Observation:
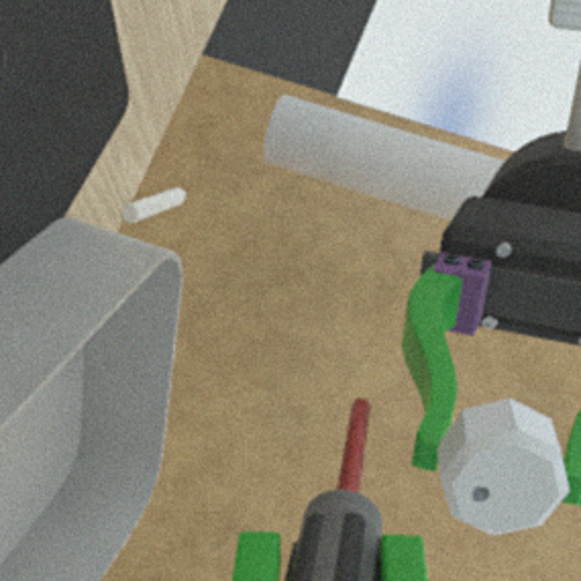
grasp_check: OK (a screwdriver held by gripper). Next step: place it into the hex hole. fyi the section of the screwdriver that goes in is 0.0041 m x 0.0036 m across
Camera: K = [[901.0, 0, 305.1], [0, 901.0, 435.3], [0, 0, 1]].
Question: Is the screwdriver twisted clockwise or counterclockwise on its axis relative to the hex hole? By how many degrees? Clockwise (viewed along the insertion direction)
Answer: Can't tell exactly from this view: probably between 18° clockwise and 14° counterclockwise. I'd look again from closer, or from another side.
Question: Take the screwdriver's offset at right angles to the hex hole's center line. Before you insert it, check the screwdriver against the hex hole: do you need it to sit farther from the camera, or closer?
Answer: Farther
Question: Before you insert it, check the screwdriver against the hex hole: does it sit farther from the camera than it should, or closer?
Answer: Closer
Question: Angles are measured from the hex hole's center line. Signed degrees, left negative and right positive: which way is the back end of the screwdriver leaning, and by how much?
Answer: -2°
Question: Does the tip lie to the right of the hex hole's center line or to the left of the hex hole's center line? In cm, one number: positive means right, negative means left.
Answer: -2.44
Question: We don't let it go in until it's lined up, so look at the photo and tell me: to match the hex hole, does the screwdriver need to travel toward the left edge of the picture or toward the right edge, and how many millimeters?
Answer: Toward the right edge, 24.4 mm
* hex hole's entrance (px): [480, 494]
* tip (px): [361, 405]
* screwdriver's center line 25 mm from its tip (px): [351, 466]
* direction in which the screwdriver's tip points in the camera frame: [0.13, -0.49, 0.86]
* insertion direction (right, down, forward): [0.08, -0.51, 0.86]
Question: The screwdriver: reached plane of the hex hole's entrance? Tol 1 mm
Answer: yes
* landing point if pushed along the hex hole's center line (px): [361, 404]
